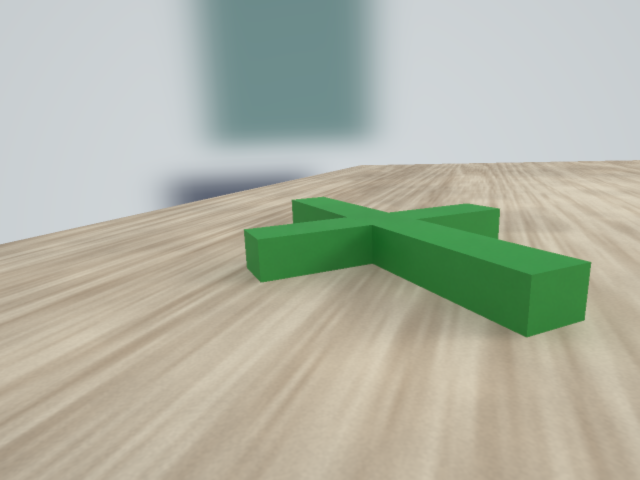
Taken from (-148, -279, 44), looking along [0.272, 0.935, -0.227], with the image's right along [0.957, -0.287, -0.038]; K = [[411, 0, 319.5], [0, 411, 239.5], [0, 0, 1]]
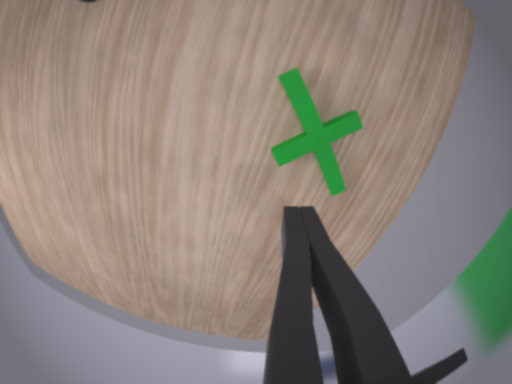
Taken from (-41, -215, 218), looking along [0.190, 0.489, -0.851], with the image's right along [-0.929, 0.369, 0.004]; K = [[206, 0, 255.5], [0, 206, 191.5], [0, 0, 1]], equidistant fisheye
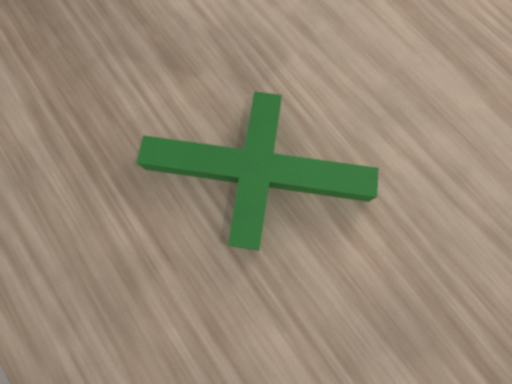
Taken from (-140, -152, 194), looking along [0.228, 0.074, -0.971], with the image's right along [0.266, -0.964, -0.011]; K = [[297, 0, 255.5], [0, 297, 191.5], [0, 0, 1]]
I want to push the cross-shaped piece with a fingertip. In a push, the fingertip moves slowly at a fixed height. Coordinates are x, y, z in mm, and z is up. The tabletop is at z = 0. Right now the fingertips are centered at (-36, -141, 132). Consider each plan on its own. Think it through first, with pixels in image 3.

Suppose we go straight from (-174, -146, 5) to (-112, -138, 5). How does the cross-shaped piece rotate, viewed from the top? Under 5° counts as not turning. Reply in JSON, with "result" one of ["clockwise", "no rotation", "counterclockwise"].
Center of mass: (256, 168)
Path: (235, 319) to (251, 216)
Looking along the push, its line passes 1 mm right of the center of mass.
That leaves almost no lever to turn it.
Answer: {"result": "no rotation"}

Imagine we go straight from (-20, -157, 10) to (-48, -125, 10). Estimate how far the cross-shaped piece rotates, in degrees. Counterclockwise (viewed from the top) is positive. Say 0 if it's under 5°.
Center of mass: (256, 168)
Path: (313, 94) to (257, 119)
Looking along the push, its line passes 31 mm right of the center of mass.
Pushing on the right turns it counterclockwise.
Answer: 21
